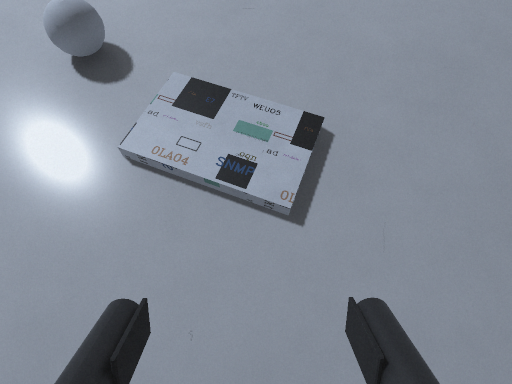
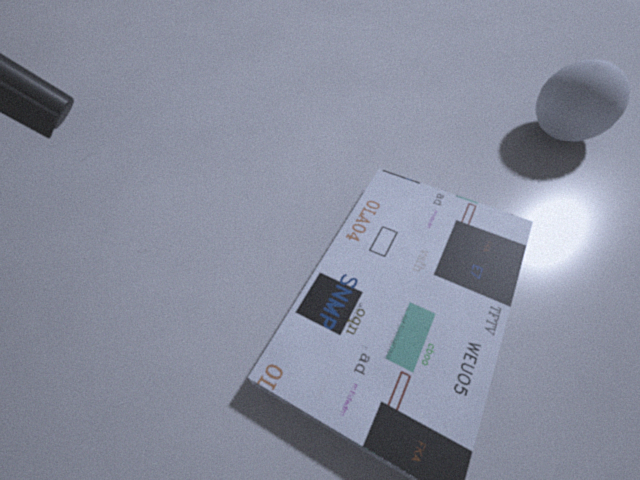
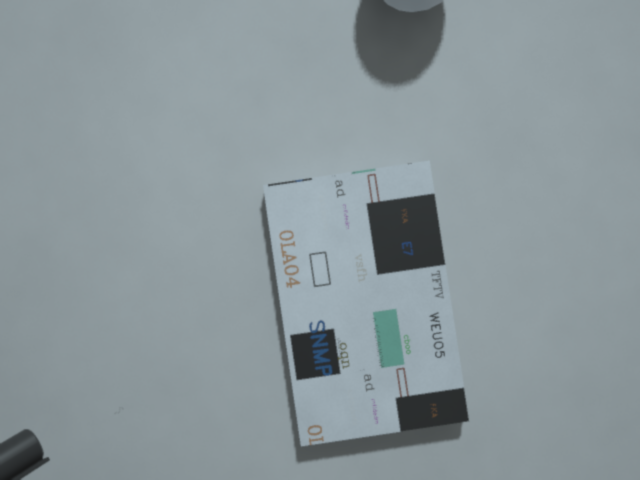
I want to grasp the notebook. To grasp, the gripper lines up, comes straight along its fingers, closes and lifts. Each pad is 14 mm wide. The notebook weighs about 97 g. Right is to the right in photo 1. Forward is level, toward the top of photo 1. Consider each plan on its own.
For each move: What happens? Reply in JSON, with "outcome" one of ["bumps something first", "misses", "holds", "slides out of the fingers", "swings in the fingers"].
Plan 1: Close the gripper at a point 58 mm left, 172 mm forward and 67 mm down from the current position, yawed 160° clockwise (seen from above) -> {"outcome": "slides out of the fingers"}
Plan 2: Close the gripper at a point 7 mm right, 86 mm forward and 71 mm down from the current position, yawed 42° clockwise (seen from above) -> {"outcome": "bumps something first"}
